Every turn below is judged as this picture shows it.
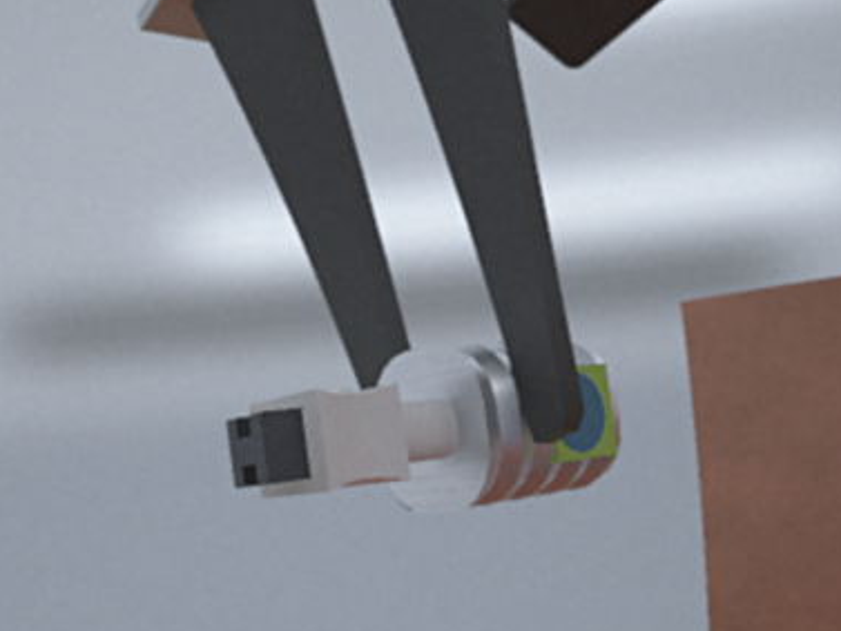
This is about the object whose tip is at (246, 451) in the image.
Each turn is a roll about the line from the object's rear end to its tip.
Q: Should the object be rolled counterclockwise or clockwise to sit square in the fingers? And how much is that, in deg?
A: Counterclockwise, 15°
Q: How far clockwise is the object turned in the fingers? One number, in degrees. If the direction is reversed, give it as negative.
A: 15
